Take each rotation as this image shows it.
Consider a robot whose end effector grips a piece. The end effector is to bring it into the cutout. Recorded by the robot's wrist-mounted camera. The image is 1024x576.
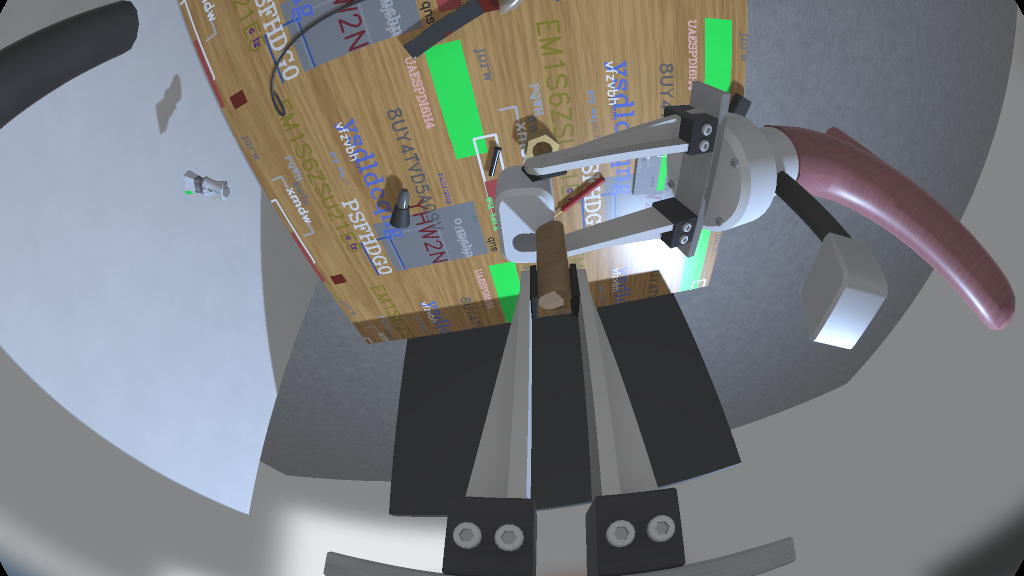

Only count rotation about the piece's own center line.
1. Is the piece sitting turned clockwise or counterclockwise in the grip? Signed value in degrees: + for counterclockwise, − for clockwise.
28

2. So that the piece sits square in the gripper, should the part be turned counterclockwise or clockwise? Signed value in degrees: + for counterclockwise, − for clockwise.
-28
